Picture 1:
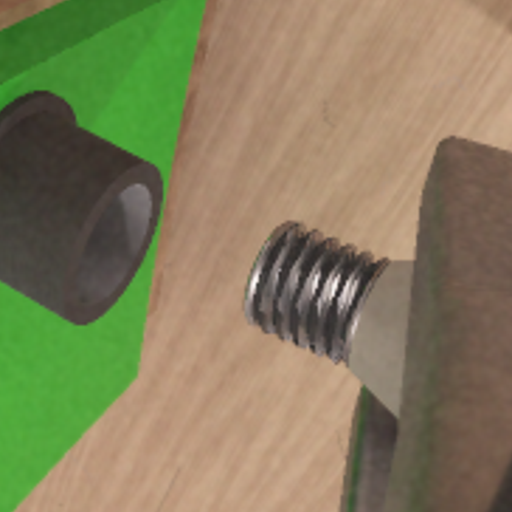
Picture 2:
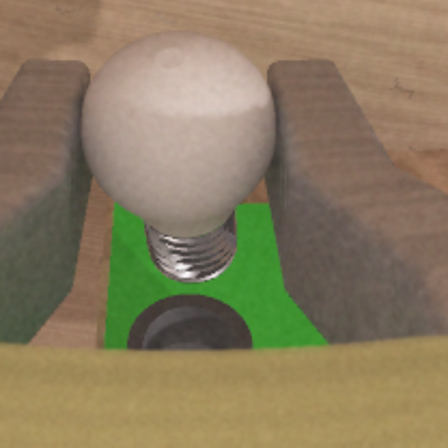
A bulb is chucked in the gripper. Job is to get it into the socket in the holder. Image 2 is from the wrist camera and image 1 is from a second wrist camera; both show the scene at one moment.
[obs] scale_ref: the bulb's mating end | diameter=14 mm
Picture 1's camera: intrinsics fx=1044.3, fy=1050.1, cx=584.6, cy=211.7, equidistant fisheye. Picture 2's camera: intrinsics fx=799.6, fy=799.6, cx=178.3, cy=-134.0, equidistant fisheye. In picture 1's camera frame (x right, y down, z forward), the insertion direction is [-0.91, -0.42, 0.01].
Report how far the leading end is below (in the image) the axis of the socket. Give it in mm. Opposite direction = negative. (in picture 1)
-5.7
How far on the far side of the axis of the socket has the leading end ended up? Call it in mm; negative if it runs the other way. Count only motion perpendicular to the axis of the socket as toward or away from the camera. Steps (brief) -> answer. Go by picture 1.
Picture 1: leading end at (270, 272), socket at (115, 245)
Picture 2: leading end at (193, 248), socket at (190, 344)
Let g be the gap along the axis, d the offset away from picture 1's camera, and s the offset downward in picture 1
s ≈ -5.7 mm
In picture 1 it looks 17.9 mm out along the axis: 0.92 g + 0.39 d + 0.01 s = 17.9
In picture 2 it looks -0.5 mm across the axis (right is positive): 0.6 d + 0.8 s = -0.5
Solving: g = 16.6 mm, d = 6.8 mm
Final answer: 6.8
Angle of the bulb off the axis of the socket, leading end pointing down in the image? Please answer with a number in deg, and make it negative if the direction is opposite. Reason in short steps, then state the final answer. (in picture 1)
Leading end at (270, 272)
10 mm back along its center line: (344, 304)
If it were straight, that would be at (344, 309)
The difference has a component of 4.6 px up in the image
At about 8.57 px/mm, that's 4.6 / 8.57 = 0.5 mm
Its back end leans asin(0.5 / 10) = 3° that way, so its leading end points down in the image
Final answer: 3
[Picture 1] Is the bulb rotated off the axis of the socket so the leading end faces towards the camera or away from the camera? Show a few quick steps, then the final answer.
If it were straight, the bulb would be seen about 75° from end-on
It's seen about 70° from end-on
Its back end leans 75 - 70 = 5° towards the camera, so its leading end points away from the camera
Final answer: Away
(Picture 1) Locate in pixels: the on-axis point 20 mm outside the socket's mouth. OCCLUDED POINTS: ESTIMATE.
(260, 322)
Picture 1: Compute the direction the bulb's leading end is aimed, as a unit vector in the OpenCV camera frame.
[-0.93, -0.35, 0.09]
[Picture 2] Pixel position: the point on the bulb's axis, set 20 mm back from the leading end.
(184, 173)
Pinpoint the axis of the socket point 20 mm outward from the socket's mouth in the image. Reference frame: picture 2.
(194, 284)
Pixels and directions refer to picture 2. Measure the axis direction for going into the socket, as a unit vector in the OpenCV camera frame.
[-0.02, 0.88, 0.48]
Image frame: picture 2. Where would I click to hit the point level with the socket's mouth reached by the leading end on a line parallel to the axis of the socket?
(190, 301)
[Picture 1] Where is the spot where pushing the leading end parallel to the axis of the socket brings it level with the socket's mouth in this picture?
(155, 212)
